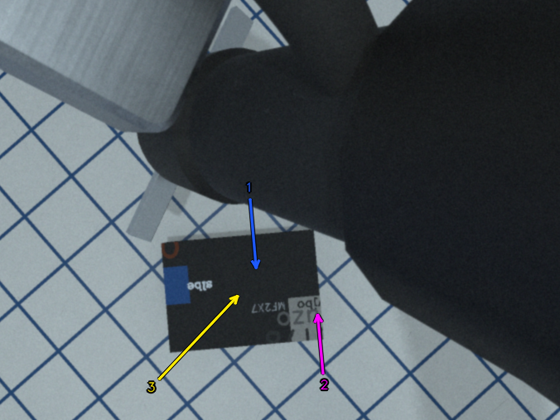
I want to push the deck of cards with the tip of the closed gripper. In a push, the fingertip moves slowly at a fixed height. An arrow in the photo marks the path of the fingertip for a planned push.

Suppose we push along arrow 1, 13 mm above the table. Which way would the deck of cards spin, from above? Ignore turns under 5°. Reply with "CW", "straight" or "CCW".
CW
